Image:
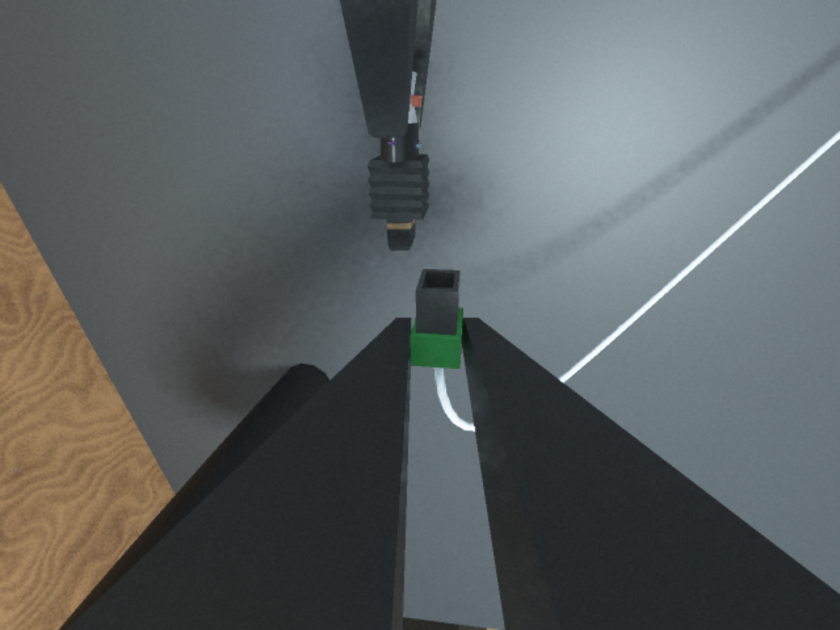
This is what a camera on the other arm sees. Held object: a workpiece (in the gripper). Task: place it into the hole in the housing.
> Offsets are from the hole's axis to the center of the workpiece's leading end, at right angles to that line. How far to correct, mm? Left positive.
-12 mm
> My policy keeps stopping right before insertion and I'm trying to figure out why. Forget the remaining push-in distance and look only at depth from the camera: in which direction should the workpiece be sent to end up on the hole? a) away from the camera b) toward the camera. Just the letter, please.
b
